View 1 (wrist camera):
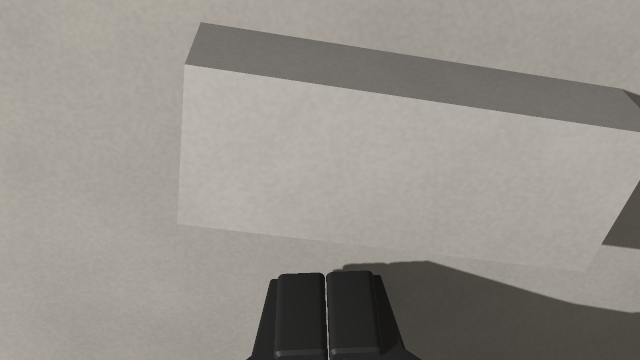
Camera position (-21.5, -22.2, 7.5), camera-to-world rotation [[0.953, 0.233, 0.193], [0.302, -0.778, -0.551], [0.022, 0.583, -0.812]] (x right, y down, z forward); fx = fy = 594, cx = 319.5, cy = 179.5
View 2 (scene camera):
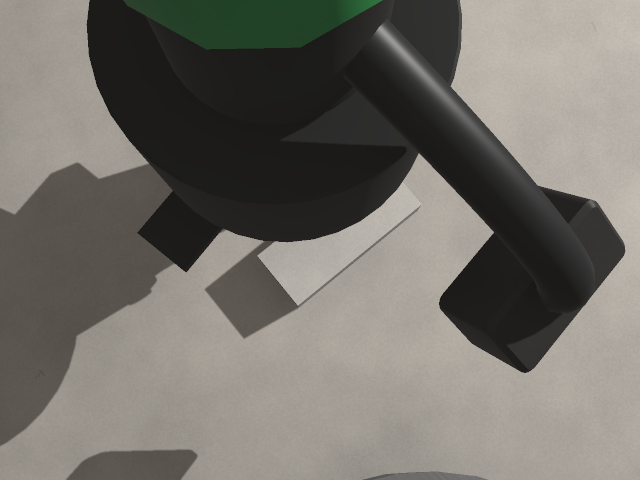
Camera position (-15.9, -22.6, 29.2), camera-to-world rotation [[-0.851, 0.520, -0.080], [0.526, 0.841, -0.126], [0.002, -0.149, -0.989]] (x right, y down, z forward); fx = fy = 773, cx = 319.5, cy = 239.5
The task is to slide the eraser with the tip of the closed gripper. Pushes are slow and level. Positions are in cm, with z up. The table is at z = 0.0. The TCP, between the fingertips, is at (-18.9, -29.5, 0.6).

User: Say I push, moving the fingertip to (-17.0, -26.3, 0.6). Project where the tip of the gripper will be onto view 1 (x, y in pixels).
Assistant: (521, 197)

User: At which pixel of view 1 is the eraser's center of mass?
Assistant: (404, 154)

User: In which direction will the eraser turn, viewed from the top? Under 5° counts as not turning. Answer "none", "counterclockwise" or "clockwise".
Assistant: counterclockwise
